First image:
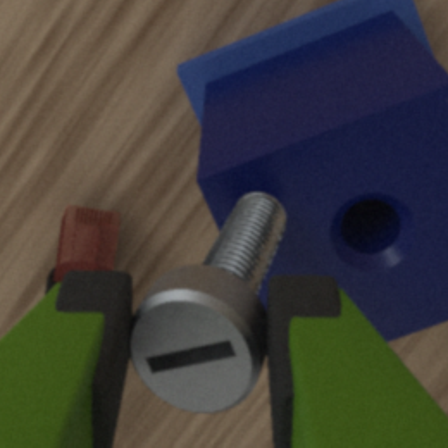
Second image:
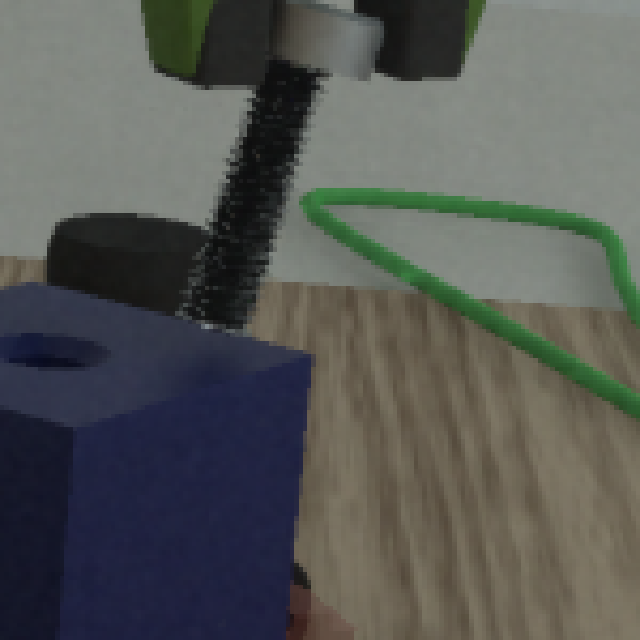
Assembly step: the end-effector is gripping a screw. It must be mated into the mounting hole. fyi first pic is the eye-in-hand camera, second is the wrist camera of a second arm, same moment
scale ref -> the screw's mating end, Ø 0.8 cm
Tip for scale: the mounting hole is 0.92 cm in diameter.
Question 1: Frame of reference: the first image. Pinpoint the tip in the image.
[260, 216]
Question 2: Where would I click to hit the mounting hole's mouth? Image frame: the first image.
[372, 232]
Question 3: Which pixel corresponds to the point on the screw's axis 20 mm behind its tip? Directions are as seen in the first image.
[224, 287]
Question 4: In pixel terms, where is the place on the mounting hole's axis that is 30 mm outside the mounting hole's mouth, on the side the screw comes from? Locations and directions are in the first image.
[415, 355]
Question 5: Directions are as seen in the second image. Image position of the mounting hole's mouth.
[48, 351]
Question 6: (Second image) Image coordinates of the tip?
[212, 326]
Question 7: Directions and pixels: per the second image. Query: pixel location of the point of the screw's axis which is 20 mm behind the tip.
[271, 137]
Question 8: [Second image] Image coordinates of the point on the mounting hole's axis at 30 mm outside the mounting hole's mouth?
[70, 56]
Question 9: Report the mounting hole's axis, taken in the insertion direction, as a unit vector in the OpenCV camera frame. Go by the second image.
[-0.05, 0.96, 0.26]
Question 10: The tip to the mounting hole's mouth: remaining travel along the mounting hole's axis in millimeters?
2.4 mm
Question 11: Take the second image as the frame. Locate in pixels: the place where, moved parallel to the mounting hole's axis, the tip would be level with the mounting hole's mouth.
[210, 349]
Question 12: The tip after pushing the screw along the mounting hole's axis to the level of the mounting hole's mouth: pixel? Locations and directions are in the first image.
[260, 208]
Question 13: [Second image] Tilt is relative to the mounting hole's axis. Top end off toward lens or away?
away
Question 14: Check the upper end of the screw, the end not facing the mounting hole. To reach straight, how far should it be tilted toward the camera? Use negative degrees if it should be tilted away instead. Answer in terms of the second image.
8.6°
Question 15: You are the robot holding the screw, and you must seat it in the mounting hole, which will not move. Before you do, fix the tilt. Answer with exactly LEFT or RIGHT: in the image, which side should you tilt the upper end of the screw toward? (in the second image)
LEFT
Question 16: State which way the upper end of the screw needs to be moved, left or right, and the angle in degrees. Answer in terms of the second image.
Left, 12.2 degrees
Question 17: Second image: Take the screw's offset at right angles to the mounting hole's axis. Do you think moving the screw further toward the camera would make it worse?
No
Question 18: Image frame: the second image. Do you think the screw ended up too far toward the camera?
No
